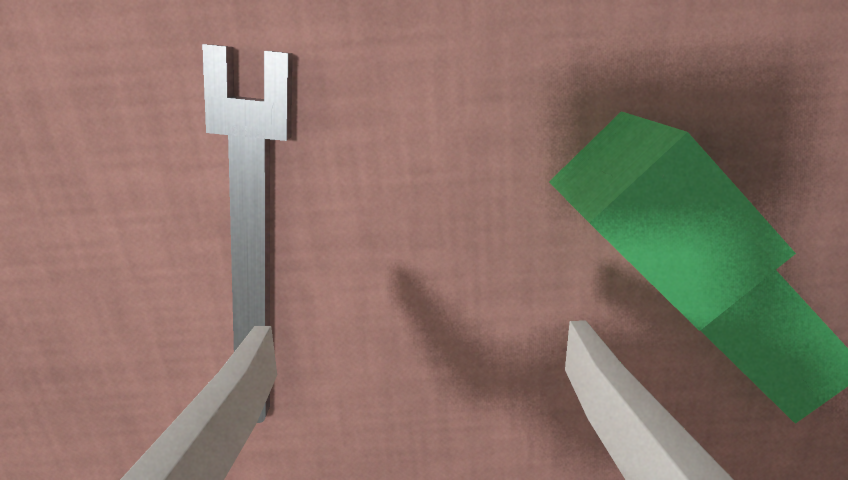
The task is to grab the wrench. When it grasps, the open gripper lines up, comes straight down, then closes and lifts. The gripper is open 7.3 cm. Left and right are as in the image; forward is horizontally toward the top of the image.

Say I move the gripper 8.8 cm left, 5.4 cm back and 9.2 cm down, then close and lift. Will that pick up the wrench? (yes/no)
yes

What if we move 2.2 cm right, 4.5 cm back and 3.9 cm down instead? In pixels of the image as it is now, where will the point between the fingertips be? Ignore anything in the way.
[483, 399]

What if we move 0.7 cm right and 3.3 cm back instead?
[446, 452]

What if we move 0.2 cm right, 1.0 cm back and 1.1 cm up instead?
[431, 410]

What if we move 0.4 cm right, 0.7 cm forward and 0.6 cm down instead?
[436, 313]

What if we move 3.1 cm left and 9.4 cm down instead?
[345, 227]

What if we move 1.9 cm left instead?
[343, 347]

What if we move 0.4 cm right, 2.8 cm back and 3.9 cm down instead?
[431, 359]
